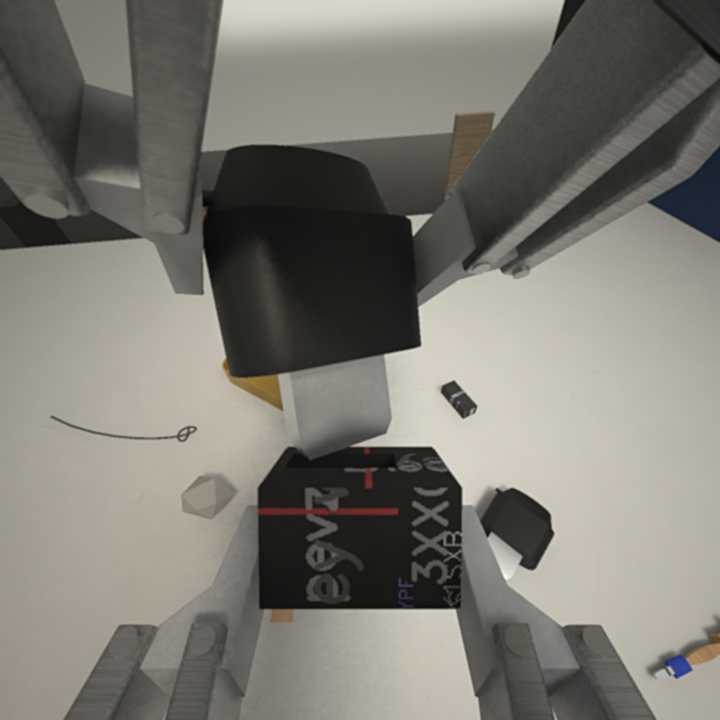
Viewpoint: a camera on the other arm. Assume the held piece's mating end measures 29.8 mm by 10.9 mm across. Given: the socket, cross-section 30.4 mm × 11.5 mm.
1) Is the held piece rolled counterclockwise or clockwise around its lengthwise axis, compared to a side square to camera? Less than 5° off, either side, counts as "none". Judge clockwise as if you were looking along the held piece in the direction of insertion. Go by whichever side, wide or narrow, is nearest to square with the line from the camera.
Counterclockwise
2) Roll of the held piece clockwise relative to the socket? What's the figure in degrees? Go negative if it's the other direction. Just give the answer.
-31
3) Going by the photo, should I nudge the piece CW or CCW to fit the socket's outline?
Nudge it 31° CW.
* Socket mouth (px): (342, 460)
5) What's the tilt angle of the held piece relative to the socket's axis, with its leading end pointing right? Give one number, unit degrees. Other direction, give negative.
8
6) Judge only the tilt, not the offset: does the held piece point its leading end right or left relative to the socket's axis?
Right
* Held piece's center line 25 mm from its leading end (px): (331, 360)
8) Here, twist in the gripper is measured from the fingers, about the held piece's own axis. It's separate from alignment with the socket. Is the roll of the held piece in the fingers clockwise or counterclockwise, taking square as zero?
Counterclockwise
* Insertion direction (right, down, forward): [0.00, 1.00, 0.05]
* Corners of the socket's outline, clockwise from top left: (293, 453), (393, 453), (398, 468), (284, 468)
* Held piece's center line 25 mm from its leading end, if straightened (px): (343, 359)
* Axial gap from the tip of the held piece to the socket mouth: 3.6 mm
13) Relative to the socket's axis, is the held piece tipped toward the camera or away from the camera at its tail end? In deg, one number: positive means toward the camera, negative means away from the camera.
3
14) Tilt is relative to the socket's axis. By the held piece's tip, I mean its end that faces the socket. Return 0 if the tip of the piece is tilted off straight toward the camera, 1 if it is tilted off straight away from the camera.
1
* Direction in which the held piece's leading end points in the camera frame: [0.13, 0.99, 0.11]
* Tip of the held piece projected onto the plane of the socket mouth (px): (343, 453)
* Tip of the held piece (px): (343, 442)
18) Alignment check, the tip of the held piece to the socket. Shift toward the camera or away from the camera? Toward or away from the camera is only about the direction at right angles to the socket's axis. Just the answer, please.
Toward
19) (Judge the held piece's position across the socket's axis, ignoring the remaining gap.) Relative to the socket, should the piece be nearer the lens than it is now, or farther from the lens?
Nearer
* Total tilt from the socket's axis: 8°
